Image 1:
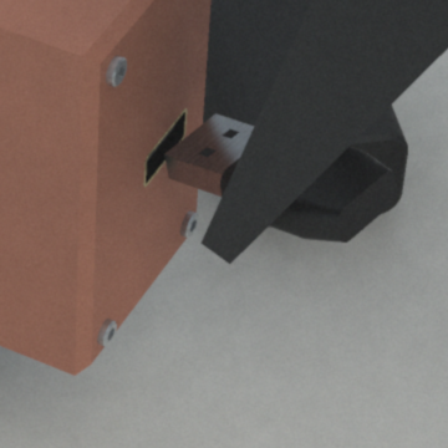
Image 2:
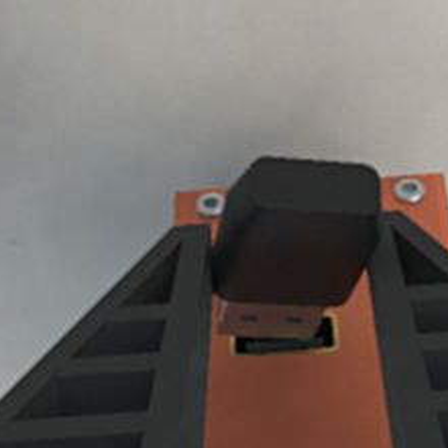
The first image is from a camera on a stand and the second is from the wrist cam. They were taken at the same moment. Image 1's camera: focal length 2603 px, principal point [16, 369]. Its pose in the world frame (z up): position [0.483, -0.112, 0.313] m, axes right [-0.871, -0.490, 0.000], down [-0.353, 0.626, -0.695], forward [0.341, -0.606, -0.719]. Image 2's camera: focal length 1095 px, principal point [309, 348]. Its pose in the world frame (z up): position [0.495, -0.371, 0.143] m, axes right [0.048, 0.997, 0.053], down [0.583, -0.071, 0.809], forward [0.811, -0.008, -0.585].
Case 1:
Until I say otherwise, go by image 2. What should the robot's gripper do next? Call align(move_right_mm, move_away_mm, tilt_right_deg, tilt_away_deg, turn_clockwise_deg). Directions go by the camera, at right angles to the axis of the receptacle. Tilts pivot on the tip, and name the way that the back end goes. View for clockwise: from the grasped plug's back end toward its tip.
align(2.3, -0.2, -12, 15, 0)
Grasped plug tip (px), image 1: [191, 145]
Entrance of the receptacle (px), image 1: [165, 147]
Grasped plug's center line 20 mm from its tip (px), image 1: [297, 182]
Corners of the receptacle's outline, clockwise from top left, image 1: [185, 110], [183, 136], [145, 185], [146, 159]
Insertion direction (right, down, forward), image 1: [-0.87, -0.35, 0.34]
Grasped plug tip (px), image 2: [264, 321]
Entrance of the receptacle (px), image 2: [284, 335]
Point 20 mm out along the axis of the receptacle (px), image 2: [271, 228]
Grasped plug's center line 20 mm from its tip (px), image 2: [293, 245]
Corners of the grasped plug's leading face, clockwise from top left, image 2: [215, 302], [311, 306], [312, 339], [215, 335]
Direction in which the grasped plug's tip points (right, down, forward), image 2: [-0.19, 0.38, 0.90]
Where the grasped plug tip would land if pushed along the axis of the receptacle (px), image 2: [266, 336]
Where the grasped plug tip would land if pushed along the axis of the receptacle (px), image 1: [172, 138]

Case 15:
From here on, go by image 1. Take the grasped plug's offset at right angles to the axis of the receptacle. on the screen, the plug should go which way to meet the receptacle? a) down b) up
a

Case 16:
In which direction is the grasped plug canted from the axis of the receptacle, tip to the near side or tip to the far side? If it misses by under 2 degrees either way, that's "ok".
Far side

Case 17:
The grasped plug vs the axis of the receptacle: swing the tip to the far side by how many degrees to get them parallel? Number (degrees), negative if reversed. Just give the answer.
-19
